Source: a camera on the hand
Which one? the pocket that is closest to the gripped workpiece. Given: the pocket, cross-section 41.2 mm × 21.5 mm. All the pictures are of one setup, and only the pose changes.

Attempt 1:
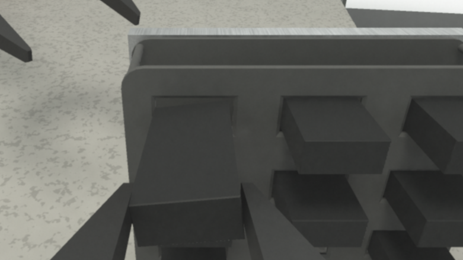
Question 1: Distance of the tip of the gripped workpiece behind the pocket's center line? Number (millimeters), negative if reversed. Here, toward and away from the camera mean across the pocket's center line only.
1
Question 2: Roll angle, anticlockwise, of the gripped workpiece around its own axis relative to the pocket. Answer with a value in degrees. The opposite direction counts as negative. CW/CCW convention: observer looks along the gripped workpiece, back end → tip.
7.8
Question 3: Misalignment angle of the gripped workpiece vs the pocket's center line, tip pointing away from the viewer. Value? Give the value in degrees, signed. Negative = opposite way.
4.3
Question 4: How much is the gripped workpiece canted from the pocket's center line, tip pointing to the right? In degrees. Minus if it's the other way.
2.2
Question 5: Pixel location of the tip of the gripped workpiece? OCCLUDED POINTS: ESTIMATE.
[193, 119]
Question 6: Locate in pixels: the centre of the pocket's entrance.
[194, 116]
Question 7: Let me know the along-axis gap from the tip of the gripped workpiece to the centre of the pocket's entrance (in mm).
2

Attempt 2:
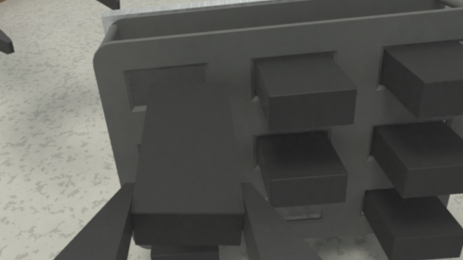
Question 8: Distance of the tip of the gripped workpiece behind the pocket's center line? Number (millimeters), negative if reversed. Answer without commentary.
-1
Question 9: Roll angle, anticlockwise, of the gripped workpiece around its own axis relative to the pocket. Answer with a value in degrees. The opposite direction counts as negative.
-5.8
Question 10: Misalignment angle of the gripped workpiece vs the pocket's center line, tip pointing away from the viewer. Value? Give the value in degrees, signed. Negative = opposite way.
-8.4
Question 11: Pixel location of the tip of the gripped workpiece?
[188, 97]
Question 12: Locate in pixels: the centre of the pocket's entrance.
[168, 88]
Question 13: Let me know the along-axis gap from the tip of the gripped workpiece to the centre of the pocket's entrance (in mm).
12

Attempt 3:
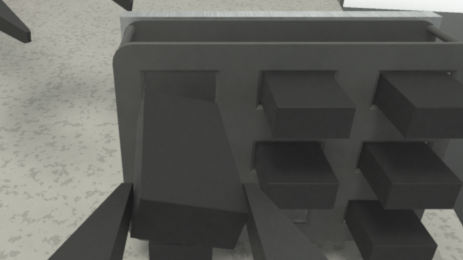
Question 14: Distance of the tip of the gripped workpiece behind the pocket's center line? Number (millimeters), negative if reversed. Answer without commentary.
0
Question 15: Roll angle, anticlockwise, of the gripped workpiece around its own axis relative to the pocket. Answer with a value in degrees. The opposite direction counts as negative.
-14.3
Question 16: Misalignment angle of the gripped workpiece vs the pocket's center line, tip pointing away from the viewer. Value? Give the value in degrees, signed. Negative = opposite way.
-0.1
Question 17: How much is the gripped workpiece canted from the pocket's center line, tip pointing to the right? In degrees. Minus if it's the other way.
-4.6
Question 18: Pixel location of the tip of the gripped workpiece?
[177, 111]
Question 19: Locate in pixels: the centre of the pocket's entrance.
[180, 90]
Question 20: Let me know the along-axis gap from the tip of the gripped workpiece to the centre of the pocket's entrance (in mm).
24

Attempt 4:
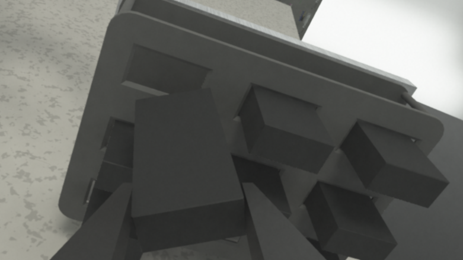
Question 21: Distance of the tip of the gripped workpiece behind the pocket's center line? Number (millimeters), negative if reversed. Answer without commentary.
10
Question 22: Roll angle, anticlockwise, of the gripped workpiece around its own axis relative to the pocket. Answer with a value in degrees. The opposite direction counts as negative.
27.7
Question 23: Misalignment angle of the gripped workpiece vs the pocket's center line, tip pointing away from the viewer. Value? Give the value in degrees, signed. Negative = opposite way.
-1.5
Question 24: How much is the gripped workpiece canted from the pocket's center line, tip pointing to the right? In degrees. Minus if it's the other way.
-5.7
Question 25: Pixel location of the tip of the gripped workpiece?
[175, 108]
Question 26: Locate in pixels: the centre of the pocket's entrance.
[166, 77]
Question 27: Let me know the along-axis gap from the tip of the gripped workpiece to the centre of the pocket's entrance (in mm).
18

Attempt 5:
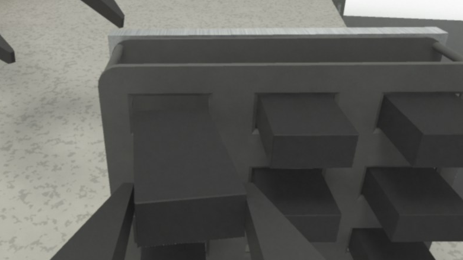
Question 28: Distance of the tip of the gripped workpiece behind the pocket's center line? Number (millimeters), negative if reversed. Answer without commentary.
3
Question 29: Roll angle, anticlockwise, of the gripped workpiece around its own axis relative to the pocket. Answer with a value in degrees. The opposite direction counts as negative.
-0.4
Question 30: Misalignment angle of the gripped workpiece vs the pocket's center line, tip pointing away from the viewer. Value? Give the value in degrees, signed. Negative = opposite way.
6.2
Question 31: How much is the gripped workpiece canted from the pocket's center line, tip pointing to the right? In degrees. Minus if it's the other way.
-7.3
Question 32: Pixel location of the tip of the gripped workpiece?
[170, 125]
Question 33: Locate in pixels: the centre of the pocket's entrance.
[170, 114]
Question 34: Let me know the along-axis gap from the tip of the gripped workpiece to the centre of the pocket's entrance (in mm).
7

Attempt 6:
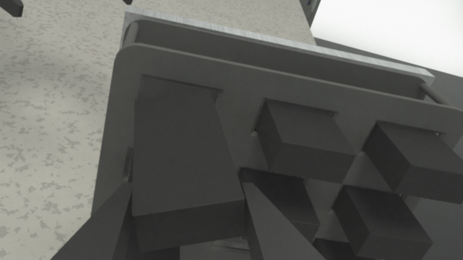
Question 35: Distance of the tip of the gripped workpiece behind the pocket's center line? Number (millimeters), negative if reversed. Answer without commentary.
-2
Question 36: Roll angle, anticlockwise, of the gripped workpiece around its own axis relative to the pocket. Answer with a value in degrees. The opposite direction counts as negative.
18.8
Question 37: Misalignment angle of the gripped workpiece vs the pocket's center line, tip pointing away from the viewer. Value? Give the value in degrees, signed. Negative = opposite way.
-1.3
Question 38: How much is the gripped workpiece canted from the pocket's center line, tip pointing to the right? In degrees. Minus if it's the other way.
-5.0
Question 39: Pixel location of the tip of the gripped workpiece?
[174, 109]
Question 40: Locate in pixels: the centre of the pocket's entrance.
[178, 102]
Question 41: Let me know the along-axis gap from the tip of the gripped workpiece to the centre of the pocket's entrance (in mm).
11
